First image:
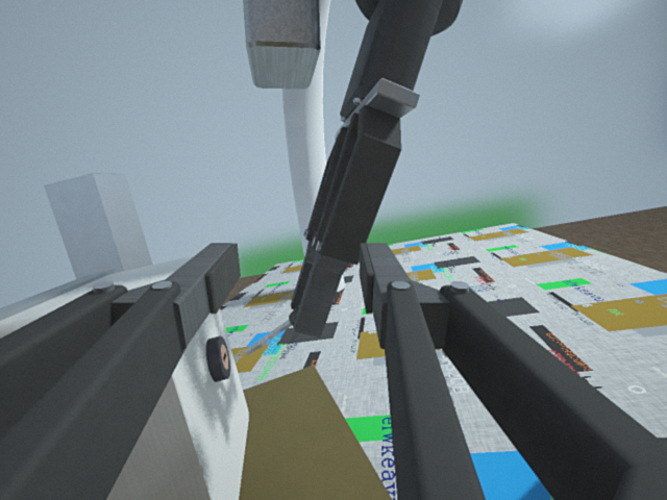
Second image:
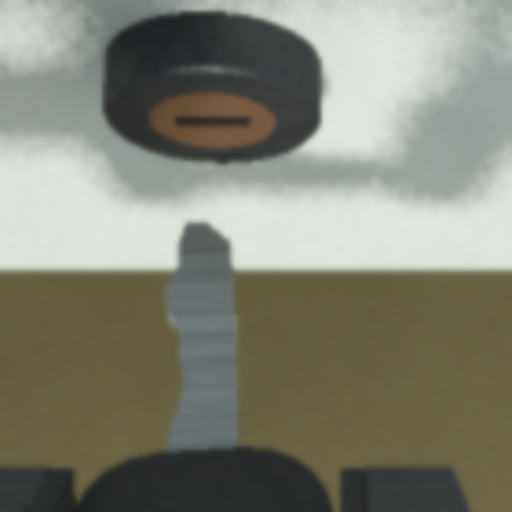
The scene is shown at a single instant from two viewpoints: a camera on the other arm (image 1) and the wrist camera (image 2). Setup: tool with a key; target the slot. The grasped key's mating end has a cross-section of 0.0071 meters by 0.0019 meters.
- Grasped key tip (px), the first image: x=246, y=353
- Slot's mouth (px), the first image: x=224, y=356
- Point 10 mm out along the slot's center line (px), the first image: x=243, y=351
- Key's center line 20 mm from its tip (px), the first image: x=277, y=331
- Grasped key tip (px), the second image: x=196, y=227
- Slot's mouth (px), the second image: x=213, y=121
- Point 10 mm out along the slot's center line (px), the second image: x=211, y=211
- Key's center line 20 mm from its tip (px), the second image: x=200, y=384
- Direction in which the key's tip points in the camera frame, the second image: [-0.07, -0.86, 0.51]
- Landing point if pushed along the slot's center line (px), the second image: x=198, y=124
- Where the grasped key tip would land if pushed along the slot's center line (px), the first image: x=224, y=359
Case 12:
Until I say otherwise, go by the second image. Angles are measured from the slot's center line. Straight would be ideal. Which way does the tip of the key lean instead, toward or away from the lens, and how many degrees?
Away from the lens, 21°
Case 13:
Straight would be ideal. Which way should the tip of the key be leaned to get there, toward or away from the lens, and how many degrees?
Toward the lens, 21°
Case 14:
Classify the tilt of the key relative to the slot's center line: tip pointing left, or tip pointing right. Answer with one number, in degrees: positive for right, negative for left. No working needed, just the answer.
-2
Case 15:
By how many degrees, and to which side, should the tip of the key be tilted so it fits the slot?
2° to the right
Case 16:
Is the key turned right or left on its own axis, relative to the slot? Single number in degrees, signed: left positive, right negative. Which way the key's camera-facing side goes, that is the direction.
0
